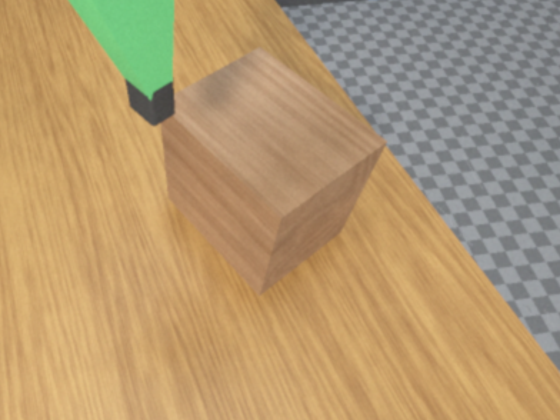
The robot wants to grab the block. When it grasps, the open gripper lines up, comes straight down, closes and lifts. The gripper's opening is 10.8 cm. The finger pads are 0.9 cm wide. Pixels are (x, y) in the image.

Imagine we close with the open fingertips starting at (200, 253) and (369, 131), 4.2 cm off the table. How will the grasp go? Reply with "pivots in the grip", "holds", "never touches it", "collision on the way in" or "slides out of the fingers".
holds
